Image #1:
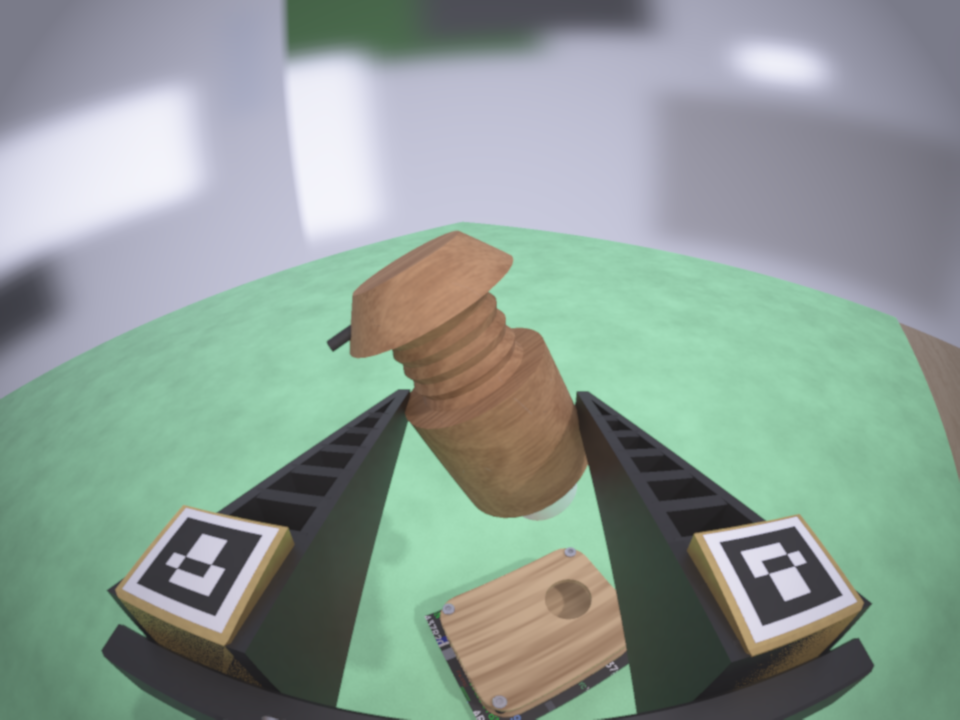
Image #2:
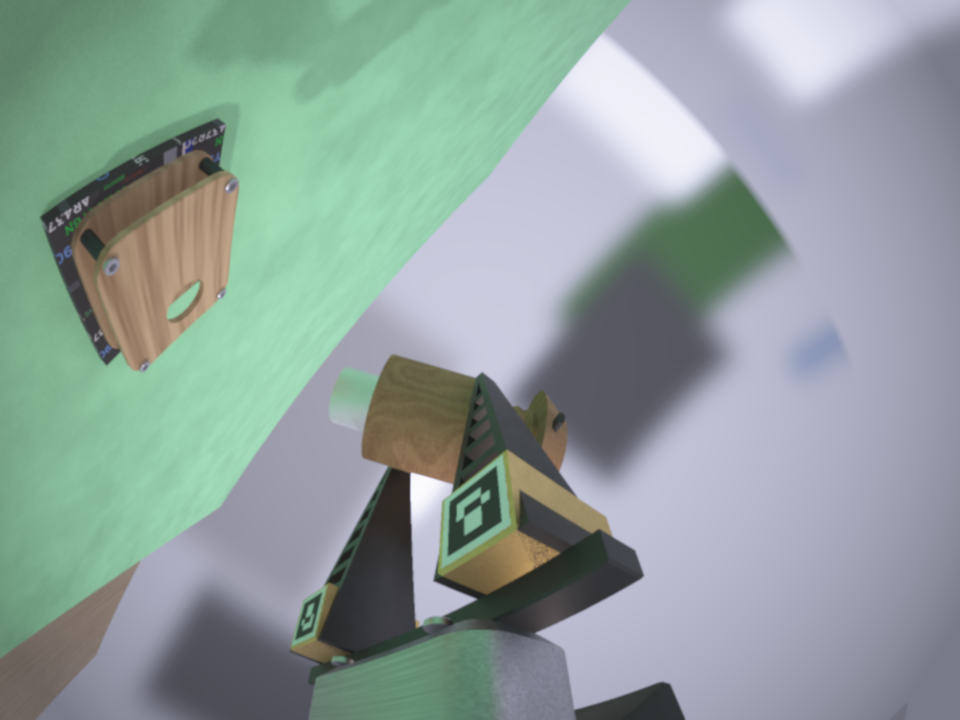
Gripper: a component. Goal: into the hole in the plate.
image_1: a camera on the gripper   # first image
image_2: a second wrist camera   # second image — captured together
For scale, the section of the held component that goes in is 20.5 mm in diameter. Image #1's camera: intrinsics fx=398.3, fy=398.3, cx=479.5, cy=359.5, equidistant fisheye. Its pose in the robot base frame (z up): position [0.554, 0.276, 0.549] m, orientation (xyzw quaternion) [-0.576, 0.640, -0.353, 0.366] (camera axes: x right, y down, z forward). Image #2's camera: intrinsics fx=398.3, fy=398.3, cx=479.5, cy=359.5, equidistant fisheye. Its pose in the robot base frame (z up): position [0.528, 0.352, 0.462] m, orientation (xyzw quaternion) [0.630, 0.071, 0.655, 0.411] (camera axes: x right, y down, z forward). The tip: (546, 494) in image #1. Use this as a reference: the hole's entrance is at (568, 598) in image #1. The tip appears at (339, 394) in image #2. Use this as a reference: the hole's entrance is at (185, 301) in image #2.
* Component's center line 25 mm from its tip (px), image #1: (511, 438)
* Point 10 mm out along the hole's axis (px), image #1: (571, 588)
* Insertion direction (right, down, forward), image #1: [0.06, 0.87, 0.48]
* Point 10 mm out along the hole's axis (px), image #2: (201, 316)
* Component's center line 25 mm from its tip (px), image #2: (406, 414)
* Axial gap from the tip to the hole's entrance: 72.4 mm
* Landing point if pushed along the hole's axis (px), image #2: (197, 272)
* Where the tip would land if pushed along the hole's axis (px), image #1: (536, 600)
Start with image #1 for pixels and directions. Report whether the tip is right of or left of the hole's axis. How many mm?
13.6 mm left
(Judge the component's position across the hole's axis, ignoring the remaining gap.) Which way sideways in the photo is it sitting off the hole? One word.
left
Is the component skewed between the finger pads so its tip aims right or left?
Right
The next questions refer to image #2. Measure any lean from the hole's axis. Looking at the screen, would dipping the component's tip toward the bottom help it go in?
No
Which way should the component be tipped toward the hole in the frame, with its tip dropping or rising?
rising
